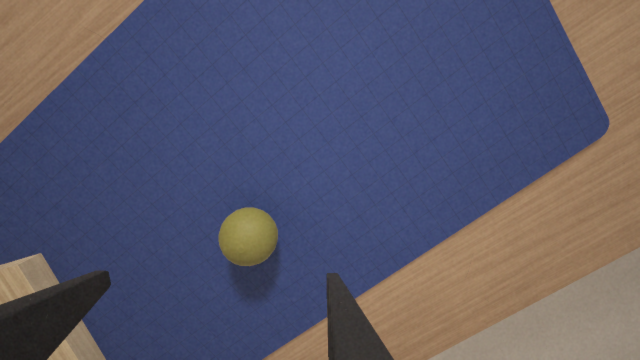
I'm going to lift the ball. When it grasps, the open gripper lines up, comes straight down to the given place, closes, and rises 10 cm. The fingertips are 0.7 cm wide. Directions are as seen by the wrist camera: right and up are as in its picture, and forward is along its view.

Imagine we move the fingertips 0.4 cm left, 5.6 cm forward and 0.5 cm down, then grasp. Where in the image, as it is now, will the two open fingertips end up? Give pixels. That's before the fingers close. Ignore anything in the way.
[176, 252] and [317, 253]

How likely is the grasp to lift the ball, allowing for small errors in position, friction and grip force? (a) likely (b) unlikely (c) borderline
c
